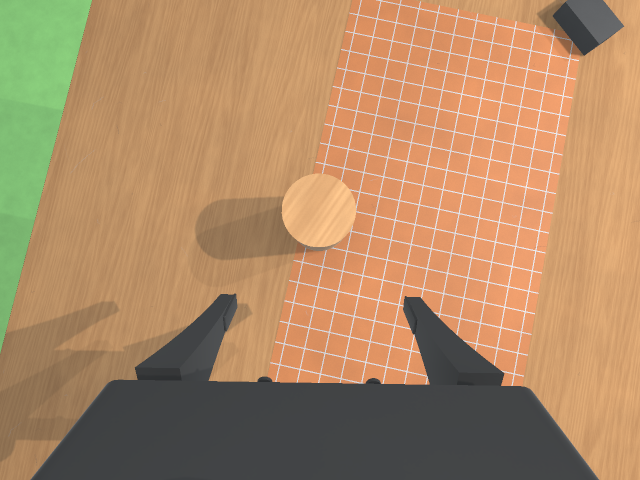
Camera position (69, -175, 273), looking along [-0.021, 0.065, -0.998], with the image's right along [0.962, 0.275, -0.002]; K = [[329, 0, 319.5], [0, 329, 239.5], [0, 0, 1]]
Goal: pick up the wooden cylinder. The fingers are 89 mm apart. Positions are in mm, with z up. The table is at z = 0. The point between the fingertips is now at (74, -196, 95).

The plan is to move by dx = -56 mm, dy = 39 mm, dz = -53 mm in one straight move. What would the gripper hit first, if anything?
The wooden cylinder

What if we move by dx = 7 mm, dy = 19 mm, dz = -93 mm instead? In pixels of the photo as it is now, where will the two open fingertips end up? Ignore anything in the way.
(281, 267) and (389, 268)

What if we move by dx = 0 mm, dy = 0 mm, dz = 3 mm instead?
(235, 301) and (405, 303)

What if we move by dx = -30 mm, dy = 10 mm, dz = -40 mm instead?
(213, 266) and (348, 268)

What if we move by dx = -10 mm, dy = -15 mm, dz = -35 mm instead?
(228, 313) and (367, 315)
